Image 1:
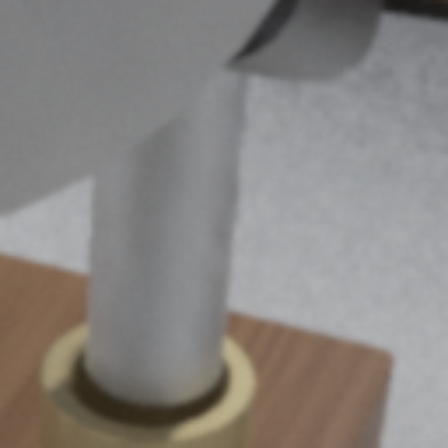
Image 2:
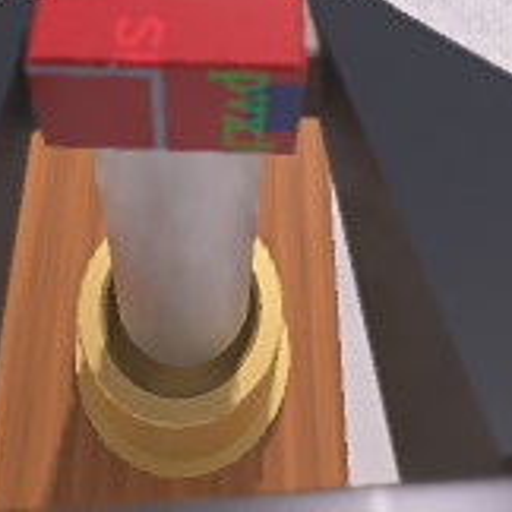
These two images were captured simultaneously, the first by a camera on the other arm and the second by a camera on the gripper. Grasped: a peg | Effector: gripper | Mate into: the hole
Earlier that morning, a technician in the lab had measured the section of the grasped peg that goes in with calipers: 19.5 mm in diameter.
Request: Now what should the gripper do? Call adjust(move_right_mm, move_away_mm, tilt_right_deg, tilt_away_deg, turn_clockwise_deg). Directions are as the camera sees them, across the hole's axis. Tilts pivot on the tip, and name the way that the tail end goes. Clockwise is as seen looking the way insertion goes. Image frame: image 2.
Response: adjust(-0.5, -1.1, 0, 0, 0)
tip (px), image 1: (153, 361)
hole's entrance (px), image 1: (147, 374)
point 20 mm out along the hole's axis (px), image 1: (153, 260)
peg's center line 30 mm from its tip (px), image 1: (165, 185)
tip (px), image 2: (183, 291)
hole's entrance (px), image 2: (180, 304)
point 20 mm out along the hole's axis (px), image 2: (177, 254)
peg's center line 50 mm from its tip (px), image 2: (179, 139)
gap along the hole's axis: 1.6 mm
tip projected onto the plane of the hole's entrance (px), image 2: (183, 295)
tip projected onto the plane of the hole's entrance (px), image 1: (153, 370)
